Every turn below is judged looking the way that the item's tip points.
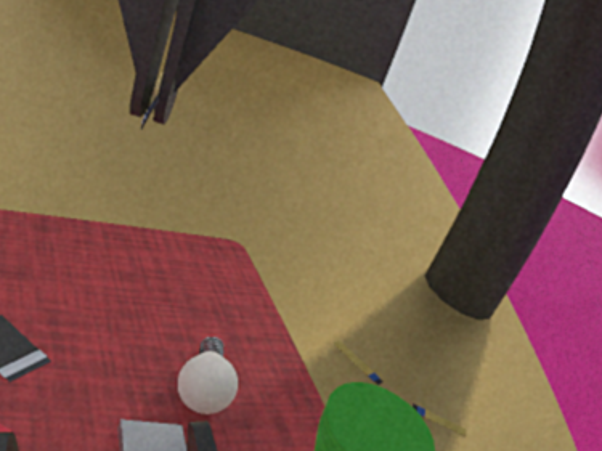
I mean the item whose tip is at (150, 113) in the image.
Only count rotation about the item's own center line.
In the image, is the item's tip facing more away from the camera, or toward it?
toward
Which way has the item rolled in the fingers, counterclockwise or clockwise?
counterclockwise
